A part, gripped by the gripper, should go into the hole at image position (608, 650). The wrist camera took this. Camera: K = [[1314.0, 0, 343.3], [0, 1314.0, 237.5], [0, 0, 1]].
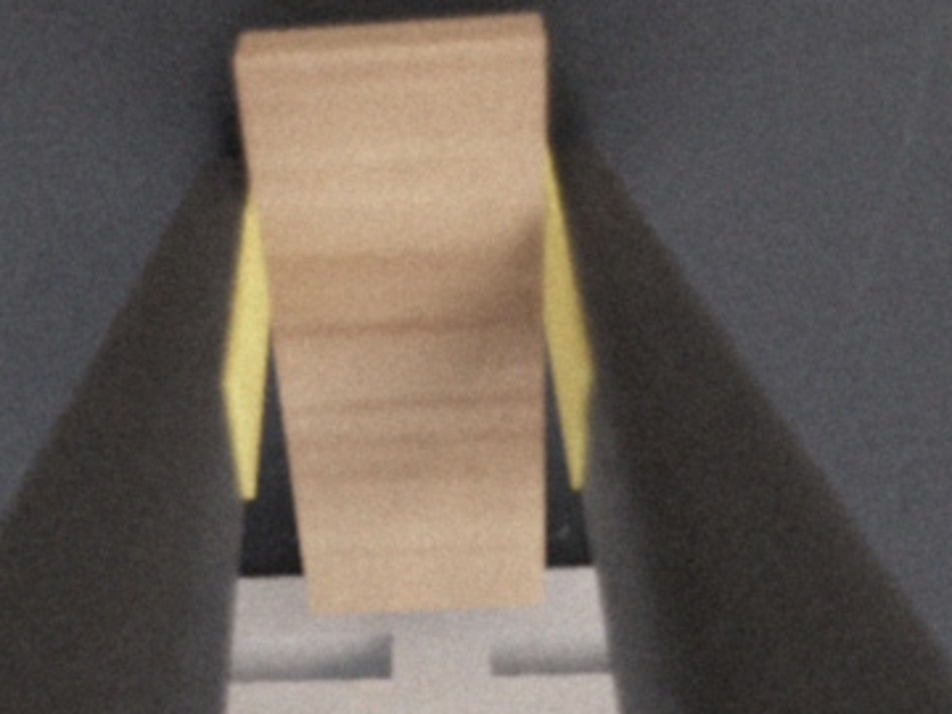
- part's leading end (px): (425, 592)
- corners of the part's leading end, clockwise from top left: (313, 580), (538, 570), (543, 605), (311, 615)
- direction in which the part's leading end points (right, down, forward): [0.08, 0.83, 0.54]
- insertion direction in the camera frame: [0.09, 0.81, 0.58]
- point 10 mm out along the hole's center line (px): (611, 587)
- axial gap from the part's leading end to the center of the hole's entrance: 7.9 mm
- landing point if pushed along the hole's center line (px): (429, 641)
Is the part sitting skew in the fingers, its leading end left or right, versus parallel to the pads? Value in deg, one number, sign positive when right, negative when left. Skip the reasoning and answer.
1.4
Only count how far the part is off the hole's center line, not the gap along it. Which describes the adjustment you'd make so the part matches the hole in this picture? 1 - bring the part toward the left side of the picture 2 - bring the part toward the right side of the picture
2
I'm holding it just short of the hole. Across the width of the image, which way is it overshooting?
To the left.
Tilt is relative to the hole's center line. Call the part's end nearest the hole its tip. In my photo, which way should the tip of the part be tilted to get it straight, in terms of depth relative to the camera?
Away from the camera
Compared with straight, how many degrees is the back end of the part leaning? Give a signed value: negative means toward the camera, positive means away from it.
+2.8°
